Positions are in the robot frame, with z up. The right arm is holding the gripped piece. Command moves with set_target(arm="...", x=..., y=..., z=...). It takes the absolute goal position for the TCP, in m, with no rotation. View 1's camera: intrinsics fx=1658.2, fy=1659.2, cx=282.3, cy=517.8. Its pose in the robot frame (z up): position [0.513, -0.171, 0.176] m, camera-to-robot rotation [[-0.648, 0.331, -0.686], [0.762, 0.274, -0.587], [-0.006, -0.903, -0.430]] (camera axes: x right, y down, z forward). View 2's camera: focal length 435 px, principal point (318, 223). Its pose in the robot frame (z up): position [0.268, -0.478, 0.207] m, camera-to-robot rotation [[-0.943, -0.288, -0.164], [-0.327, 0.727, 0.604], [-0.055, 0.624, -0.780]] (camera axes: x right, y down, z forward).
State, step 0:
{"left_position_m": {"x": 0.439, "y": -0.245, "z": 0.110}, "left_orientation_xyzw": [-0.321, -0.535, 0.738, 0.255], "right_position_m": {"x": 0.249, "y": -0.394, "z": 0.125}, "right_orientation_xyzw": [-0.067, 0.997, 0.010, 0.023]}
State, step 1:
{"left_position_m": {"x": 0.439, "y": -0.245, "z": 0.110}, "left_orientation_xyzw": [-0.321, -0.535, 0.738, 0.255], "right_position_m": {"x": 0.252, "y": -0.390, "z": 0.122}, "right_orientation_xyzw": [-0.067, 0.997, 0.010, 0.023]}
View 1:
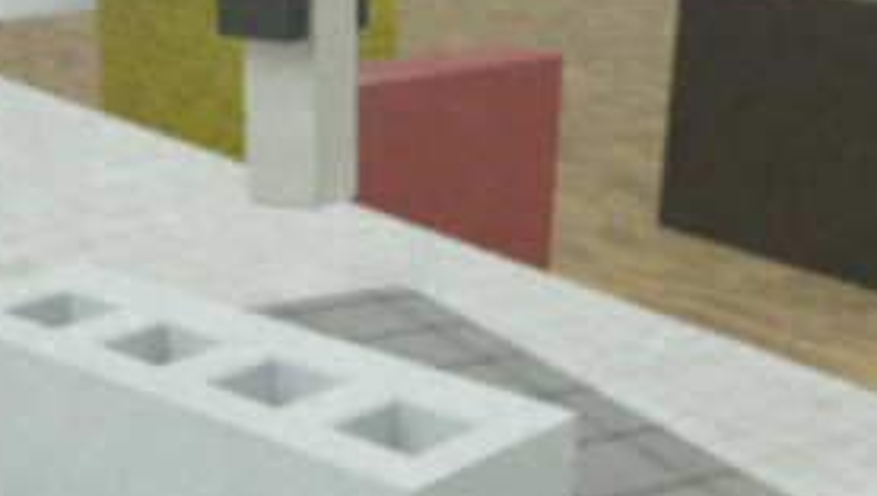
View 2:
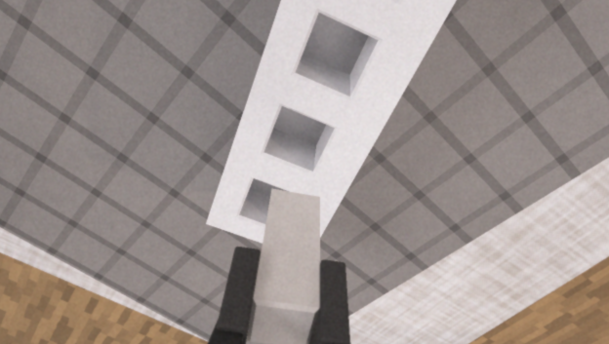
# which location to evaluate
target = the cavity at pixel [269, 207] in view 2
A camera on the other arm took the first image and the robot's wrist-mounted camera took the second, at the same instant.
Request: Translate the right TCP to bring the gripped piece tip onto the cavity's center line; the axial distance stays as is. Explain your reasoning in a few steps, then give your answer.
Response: Now at {"x": 0.252, "y": -0.390, "z": 0.122}
Move by {"x": 0.006, "y": 0.032, "z": 0.000}
x: 0.252 + 0.006 = 0.258
y: -0.390 + 0.032 = -0.358
z: 0.122 + 0.000 = 0.122
So: set_target(arm="right", x=0.258, y=-0.358, z=0.122)
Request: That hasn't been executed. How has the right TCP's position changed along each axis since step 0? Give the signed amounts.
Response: {"x": 0.003, "y": 0.004, "z": -0.003}
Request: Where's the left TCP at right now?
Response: {"x": 0.439, "y": -0.245, "z": 0.110}
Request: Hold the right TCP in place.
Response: set_target(arm="right", x=0.252, y=-0.390, z=0.122)
